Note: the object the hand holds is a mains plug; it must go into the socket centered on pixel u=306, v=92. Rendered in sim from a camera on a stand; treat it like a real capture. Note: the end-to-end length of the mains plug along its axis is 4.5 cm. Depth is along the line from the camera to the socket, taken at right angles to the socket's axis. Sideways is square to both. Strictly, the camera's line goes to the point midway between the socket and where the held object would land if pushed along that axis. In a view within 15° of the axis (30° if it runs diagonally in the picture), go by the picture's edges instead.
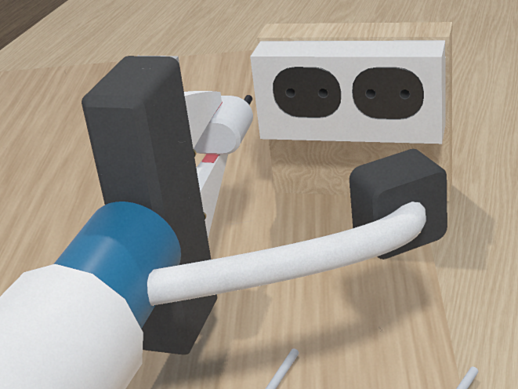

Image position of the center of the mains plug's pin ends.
[232, 97]

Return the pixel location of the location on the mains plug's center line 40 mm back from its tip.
[211, 133]

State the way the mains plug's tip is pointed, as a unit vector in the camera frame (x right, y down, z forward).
[0.25, -0.54, 0.80]

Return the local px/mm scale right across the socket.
1.8

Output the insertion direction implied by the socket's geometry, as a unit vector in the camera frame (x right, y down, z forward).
[0.25, -0.52, 0.82]

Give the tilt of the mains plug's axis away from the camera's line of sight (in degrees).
32 deg

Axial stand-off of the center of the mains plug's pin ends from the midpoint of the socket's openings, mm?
25 mm

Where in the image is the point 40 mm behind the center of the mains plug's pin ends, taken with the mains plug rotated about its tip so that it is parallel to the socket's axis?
[210, 131]

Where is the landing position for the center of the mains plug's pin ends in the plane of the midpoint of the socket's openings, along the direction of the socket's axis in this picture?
[245, 78]

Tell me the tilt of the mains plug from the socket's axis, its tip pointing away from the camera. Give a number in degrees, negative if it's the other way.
-1

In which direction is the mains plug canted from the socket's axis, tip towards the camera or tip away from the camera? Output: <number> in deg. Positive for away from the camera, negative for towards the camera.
-1

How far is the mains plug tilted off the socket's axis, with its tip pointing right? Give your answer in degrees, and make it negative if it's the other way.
-1
